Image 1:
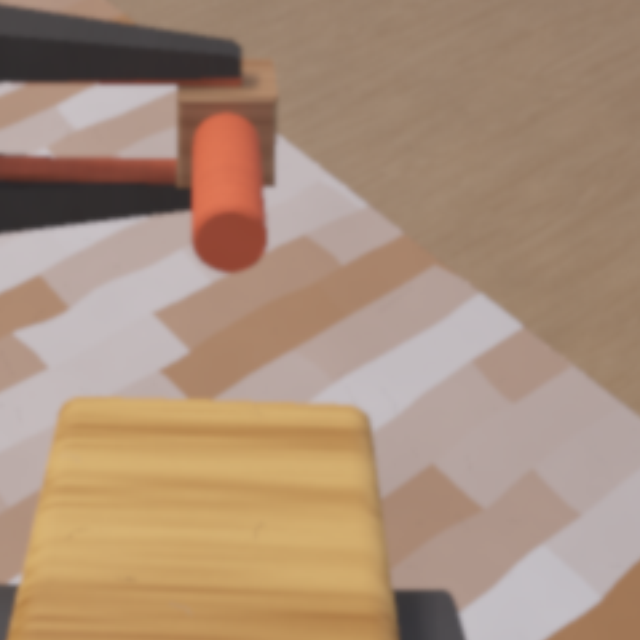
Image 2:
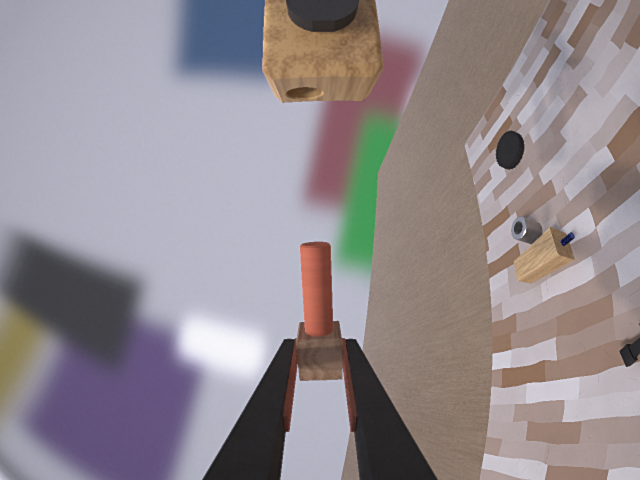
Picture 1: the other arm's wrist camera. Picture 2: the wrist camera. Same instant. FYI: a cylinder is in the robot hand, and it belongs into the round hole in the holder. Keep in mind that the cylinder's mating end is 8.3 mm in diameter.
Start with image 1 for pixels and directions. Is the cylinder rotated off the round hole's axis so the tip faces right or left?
Right
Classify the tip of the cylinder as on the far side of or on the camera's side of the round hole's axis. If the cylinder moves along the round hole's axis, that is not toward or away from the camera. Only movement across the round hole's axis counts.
Far side
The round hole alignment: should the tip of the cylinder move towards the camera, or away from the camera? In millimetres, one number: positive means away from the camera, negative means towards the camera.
-1.7
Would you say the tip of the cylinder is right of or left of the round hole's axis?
Left
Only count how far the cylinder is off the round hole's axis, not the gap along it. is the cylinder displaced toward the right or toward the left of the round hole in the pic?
toward the left
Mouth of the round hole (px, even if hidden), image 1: [244, 479]
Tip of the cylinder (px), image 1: [229, 241]
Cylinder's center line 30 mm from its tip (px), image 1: [225, 130]
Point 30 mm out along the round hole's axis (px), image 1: [247, 284]
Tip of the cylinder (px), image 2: [315, 243]
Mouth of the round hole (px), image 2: [304, 93]
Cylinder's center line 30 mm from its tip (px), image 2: [319, 342]
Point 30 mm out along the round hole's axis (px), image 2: [307, 200]
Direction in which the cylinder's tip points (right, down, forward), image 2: [-0.04, -0.99, -0.14]
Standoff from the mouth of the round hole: 41.6 mm
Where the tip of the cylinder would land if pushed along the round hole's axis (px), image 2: [310, 91]
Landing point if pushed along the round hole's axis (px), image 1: [220, 495]
